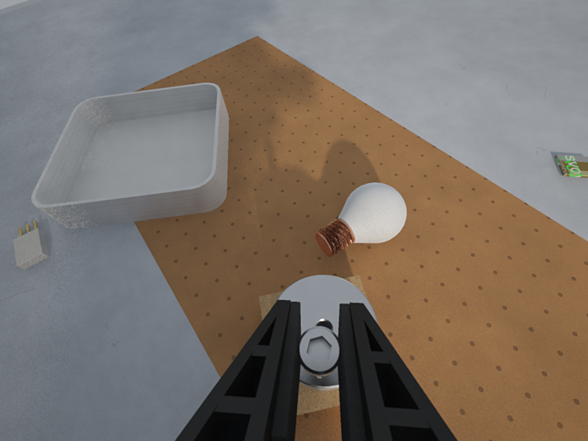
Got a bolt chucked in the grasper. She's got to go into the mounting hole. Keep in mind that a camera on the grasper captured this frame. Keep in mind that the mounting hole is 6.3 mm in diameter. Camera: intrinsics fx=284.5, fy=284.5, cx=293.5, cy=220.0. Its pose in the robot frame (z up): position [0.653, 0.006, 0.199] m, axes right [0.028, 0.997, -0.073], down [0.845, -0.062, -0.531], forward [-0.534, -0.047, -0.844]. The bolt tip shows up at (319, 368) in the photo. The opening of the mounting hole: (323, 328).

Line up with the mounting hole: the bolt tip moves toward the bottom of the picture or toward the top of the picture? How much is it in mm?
up, 13.5 mm
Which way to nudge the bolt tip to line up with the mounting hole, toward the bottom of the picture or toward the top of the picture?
up
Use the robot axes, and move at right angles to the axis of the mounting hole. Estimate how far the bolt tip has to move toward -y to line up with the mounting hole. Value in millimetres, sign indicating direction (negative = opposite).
-2.7
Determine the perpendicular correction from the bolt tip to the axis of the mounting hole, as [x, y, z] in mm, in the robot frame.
[-13.5, 2.7, 0.0]
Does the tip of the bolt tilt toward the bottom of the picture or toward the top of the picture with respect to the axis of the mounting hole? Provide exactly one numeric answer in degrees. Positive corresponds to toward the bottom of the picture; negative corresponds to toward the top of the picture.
0.0
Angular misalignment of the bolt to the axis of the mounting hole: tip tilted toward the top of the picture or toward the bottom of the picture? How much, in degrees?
0.0°
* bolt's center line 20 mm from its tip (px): (319, 361)
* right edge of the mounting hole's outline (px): (332, 328)
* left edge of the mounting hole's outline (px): (315, 329)
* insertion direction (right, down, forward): [0.07, 0.53, 0.84]
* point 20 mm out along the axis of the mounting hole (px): (324, 315)
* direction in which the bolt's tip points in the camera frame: [0.07, 0.53, 0.84]
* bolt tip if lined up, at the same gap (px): (323, 326)
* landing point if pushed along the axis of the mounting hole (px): (319, 369)
